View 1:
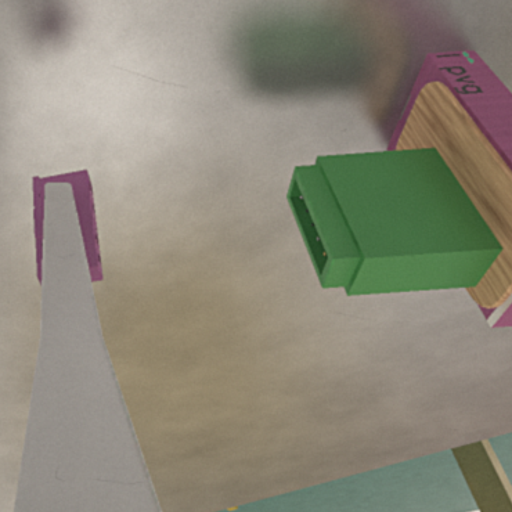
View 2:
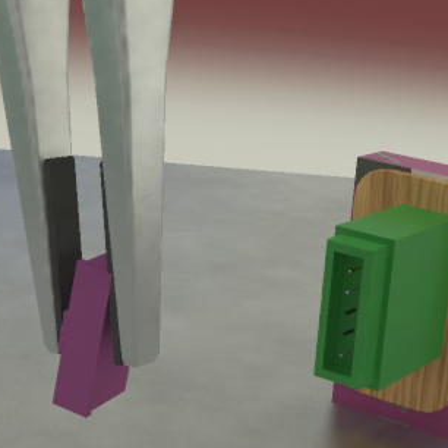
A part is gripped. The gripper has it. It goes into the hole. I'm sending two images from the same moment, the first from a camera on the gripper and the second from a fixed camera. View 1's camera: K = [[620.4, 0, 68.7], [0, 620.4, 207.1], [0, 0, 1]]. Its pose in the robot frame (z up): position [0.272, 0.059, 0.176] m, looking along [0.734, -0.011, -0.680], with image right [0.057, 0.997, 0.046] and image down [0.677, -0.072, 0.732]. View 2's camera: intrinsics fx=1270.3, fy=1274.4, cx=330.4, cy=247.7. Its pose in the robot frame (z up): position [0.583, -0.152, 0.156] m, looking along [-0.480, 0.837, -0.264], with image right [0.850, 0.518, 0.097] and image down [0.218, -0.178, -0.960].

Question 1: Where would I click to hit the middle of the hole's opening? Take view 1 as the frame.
[307, 224]
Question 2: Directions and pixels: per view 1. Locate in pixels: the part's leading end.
[95, 222]
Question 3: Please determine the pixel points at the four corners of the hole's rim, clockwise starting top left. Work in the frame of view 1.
[295, 177], [328, 257], [320, 276], [289, 196]
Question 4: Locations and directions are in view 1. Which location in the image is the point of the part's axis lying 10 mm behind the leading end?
[61, 228]
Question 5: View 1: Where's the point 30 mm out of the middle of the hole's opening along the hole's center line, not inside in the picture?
[213, 231]
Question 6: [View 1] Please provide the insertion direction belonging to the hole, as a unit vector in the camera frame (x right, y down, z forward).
[1.00, -0.07, -0.01]
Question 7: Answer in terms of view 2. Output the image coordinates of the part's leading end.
[122, 320]
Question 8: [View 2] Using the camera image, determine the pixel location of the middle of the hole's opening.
[342, 315]
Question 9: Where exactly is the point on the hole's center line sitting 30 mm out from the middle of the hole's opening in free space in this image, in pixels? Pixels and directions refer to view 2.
[281, 341]
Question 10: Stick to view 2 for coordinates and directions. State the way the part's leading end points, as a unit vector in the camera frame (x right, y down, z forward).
[0.38, -0.21, 0.90]
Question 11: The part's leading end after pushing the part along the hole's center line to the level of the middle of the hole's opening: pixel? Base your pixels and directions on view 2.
[285, 263]
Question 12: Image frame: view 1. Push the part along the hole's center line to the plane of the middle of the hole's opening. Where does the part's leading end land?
[333, 205]
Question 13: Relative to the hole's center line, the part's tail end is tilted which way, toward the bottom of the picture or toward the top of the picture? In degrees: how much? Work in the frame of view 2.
5° down
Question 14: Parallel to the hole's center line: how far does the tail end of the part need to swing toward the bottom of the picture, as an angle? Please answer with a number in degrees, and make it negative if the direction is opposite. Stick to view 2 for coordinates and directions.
-5
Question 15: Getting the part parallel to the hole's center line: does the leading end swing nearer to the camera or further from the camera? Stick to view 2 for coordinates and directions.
Nearer
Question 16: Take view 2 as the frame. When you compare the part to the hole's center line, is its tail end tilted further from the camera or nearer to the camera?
Nearer
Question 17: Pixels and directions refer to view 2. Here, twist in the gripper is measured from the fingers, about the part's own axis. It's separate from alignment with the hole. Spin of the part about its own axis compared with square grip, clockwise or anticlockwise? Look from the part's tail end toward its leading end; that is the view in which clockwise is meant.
Clockwise
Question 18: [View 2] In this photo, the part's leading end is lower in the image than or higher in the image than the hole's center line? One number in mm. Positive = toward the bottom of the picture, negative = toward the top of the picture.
-18.6
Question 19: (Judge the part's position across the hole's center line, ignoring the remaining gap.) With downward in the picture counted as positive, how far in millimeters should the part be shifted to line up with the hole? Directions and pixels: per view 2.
+18.6 mm
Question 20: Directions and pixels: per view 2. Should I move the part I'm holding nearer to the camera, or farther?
I should move it nearer.
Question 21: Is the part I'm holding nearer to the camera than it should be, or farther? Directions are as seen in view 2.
It's farther than it should be.
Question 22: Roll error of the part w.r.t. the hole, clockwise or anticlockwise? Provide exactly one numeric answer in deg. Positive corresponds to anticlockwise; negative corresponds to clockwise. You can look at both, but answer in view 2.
-8
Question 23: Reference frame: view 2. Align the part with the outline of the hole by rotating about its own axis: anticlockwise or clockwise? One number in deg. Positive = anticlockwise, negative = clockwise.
8
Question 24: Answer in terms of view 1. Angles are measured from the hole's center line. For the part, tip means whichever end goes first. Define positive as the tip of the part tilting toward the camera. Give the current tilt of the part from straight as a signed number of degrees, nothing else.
7
